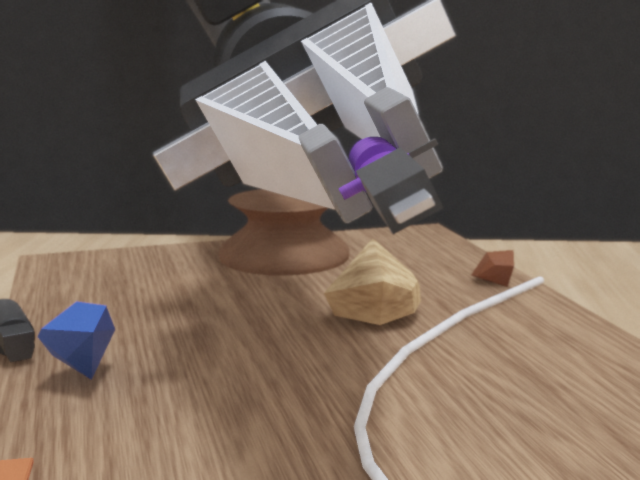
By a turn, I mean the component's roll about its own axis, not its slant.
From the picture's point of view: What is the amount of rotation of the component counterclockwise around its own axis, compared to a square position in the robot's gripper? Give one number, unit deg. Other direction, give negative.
0

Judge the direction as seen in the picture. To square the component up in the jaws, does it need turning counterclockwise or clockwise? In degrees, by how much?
0°

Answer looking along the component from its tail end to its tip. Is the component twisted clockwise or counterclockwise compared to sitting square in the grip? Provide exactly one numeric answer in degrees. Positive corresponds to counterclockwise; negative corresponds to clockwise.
0

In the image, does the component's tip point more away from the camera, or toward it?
Toward
